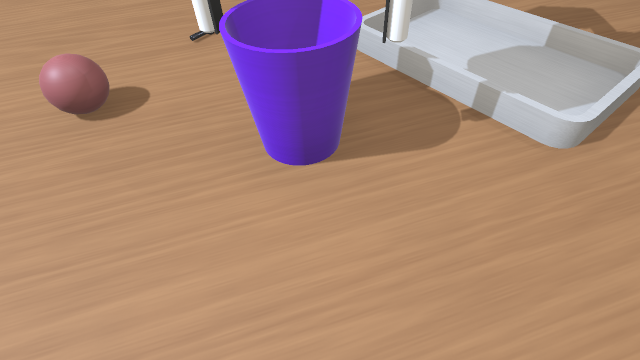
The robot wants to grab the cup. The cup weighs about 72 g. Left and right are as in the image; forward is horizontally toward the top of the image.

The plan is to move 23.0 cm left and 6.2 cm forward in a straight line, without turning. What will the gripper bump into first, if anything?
The cup
